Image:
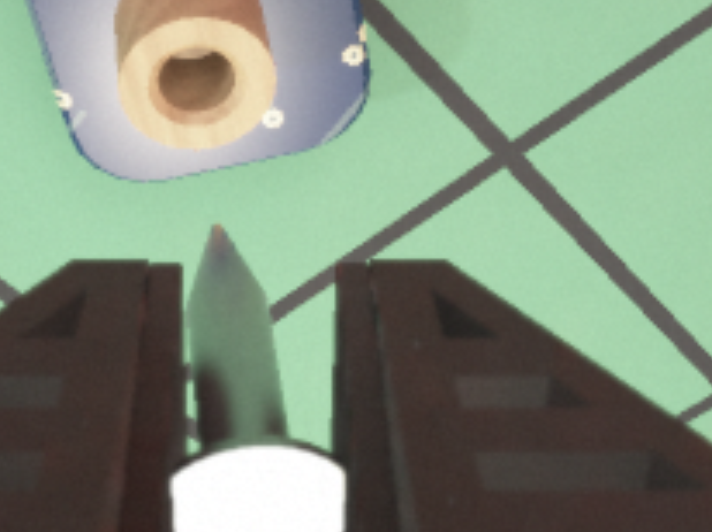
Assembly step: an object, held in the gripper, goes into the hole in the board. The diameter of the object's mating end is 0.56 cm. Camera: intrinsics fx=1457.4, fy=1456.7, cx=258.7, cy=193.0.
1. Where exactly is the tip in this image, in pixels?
[217, 228]

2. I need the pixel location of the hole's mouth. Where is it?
[197, 85]

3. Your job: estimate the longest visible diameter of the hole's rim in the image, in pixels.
78

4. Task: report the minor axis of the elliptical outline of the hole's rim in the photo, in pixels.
65

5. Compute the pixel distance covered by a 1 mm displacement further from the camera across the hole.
10.2

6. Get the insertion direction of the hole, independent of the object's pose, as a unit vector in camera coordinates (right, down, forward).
[-0.11, -0.62, 0.78]

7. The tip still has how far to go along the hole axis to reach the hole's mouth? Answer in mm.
18.3 mm

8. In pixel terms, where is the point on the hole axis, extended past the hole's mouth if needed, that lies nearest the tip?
[216, 227]

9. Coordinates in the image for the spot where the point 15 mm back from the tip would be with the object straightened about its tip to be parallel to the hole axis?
[237, 376]

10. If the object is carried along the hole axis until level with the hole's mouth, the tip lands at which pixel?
[197, 85]
